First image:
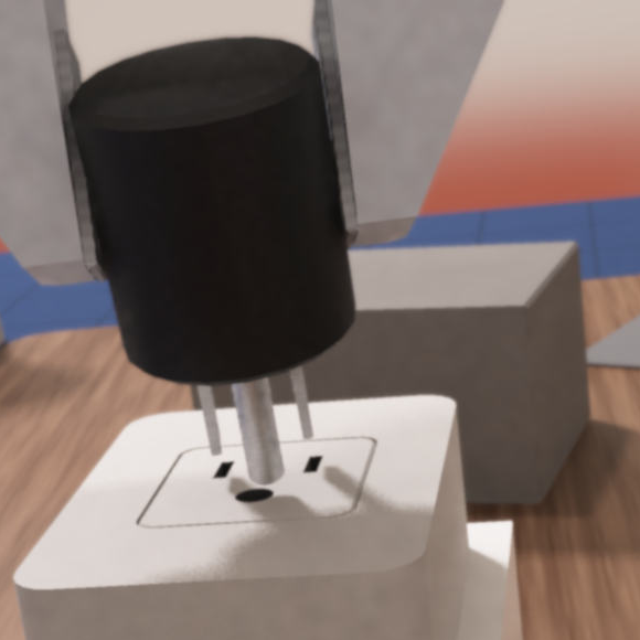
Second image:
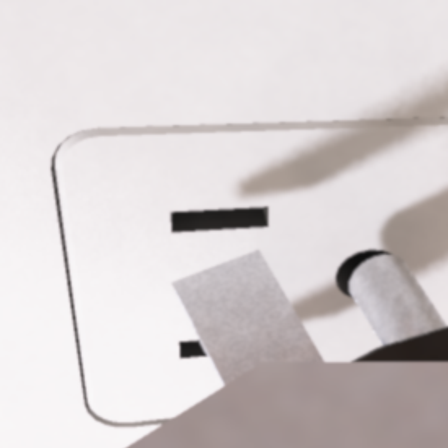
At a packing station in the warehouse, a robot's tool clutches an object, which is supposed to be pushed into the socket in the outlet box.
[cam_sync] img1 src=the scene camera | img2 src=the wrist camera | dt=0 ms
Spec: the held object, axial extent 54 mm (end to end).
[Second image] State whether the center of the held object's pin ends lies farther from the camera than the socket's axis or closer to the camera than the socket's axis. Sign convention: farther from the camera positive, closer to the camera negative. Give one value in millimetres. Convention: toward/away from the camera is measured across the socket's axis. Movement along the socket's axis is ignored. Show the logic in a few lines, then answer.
The second image: tip at (303, 303), socket at (292, 280)
The first image: tip at (264, 455), socket at (261, 479)
Let g be the gap along the axis, d the offset away from the second image's camera, and s the offset to the right in the second image
s ≈ 0.3 mm
In the second image it looks 1.8 mm out along the axis: 0.68 g + 0.74 d = 1.8
In the first image it looks 3.2 mm out along the axis: 0.94 g - 0.33 s = 3.2
Solving: g = 3.5 mm, d = -0.8 mm
Answer: -0.8
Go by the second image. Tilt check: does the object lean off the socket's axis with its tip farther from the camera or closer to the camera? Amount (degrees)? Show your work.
If it were straight, the object would be seen about 44° from end-on
It's seen about 47° from end-on
Its rear end leans 47 - 44 = 3° farther from the camera, so its tip points closer to the camera
Answer: 3° closer
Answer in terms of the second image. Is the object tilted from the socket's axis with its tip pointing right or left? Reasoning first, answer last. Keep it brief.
Tip at (303, 303)
10 mm back along its center line: (356, 394)
If it were straight, that would be at (328, 399)
The difference has a component of 28.3 px right
At about 14.53 px/mm, that's 28.3 / 14.53 = 1.9 mm
Its rear end leans asin(1.9 / 10) = 11° that way, so its tip points left
Answer: Left
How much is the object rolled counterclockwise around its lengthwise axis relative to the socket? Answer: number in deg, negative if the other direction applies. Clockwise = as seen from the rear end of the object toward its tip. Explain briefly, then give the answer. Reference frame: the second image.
Across its tip, its midline runs from (196, 345) to (403, 264)
Matched to the socket, that would run from (193, 328) to (404, 280)
So it's rolled about 13° counterclockwise
Answer: 13
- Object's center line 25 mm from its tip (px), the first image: (232, 289)
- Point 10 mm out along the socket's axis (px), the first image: (252, 410)
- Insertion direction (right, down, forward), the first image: [0.11, 0.94, 0.31]
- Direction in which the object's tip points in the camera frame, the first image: [0.14, 0.86, 0.49]
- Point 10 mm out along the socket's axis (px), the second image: (316, 372)
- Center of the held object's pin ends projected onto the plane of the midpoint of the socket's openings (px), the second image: (294, 272)
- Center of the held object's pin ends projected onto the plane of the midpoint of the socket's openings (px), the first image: (267, 480)
